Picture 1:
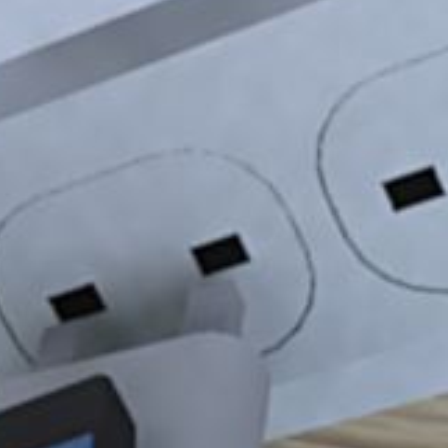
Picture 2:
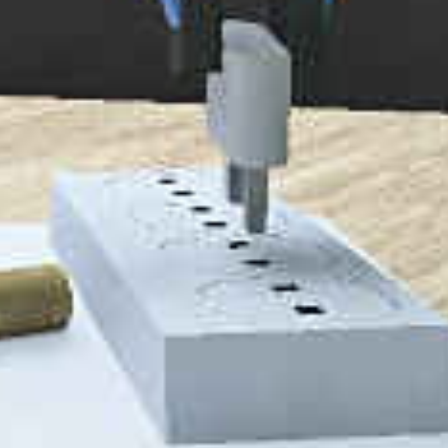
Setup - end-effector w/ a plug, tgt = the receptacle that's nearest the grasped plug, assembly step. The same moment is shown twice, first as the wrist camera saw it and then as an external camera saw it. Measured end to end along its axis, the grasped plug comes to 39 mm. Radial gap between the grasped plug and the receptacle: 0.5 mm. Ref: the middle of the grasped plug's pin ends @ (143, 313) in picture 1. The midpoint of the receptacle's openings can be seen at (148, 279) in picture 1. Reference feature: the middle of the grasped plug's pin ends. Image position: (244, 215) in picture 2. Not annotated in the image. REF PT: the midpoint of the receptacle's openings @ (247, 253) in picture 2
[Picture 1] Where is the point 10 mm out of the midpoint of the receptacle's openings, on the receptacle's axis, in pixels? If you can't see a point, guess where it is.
(143, 324)
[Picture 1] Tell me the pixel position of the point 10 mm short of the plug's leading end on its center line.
(130, 365)
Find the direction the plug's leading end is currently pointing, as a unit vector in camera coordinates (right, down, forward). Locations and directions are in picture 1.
[0.19, -0.41, 0.89]
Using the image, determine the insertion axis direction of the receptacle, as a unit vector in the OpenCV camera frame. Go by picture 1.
[0.09, -0.36, 0.93]
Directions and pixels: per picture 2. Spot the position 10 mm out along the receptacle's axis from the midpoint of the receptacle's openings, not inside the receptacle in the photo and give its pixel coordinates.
(246, 207)
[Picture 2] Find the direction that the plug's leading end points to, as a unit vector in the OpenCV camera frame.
[-0.01, 1.00, 0.07]
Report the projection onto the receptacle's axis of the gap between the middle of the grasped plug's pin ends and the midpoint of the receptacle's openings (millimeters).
8
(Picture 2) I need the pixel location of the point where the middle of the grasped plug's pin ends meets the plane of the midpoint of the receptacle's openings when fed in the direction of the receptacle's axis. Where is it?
(245, 253)
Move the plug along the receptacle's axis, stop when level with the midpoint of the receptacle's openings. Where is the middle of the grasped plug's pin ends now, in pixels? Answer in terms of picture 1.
(147, 276)
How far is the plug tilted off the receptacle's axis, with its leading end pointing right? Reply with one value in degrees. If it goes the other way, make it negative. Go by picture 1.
6
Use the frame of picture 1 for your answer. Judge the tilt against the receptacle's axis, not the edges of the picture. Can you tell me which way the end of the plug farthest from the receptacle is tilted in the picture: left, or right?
Left
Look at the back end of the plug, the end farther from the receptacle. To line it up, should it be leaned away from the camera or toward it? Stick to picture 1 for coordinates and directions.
Toward it
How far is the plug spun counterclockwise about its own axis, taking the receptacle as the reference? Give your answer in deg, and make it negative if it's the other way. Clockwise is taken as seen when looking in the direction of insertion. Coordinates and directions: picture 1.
0
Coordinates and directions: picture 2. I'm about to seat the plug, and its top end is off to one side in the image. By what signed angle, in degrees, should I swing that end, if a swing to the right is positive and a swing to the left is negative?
-2°
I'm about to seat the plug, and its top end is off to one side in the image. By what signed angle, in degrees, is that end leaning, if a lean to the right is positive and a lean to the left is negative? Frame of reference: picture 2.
2°
